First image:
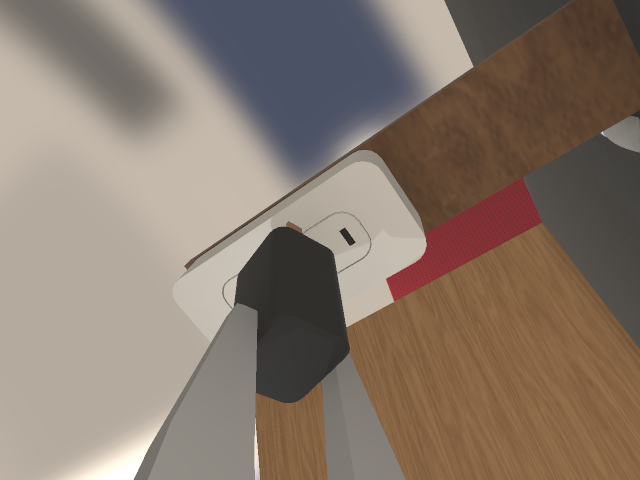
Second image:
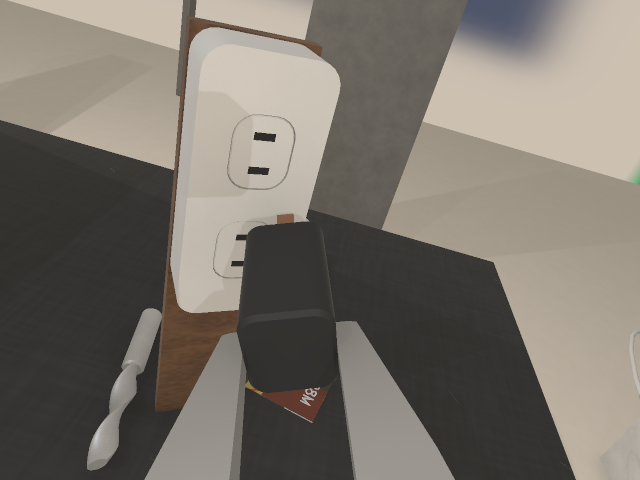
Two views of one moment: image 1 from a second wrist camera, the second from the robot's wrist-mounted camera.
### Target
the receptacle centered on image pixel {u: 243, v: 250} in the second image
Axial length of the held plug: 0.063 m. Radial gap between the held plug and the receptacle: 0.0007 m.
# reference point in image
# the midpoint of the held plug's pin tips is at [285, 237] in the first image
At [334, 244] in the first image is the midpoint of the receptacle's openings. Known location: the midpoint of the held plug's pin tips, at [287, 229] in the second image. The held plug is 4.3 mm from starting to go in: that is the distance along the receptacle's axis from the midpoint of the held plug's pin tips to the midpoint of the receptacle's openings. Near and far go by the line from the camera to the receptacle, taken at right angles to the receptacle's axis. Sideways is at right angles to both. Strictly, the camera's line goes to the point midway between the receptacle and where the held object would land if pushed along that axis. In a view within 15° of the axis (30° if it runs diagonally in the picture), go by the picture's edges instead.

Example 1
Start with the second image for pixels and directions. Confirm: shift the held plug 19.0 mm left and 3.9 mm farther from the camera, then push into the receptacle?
No. Swing the held plug's tail end 15.4° right and 7.5° farther from the camera, pivoting on its tip. Turn it 18.4° clockwise, as seen from its tail end. Then make that move, and push it straight in.
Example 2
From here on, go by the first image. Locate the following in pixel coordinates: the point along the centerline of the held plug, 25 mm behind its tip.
[285, 277]
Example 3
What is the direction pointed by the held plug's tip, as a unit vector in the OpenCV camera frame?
[-0.07, -0.57, 0.82]
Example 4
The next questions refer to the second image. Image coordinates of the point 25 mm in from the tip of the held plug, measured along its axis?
[288, 269]
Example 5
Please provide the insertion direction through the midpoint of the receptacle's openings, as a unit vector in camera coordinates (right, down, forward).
[-0.36, -0.57, 0.74]
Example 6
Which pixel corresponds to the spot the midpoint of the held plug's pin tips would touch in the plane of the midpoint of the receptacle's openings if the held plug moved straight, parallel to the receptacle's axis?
[283, 223]
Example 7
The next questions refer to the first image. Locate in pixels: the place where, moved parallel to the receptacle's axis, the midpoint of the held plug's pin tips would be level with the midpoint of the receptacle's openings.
[287, 233]
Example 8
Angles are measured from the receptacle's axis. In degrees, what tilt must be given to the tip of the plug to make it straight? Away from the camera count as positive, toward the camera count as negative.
+8.5°
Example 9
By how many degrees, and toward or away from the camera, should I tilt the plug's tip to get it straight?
8.5 degrees, away from the camera.
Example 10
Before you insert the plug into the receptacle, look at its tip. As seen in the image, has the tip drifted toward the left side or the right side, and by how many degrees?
The left side, 14.9 degrees
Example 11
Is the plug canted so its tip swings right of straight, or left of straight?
Left
